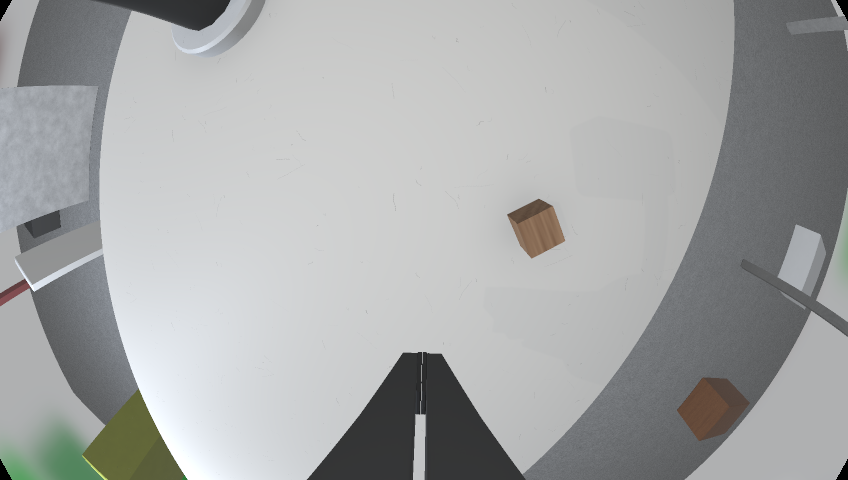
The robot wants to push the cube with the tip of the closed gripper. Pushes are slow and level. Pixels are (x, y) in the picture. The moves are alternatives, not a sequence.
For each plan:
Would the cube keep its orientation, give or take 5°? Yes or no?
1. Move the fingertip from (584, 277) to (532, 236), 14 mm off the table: No
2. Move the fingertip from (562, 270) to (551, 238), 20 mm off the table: No
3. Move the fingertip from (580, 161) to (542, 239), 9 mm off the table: No
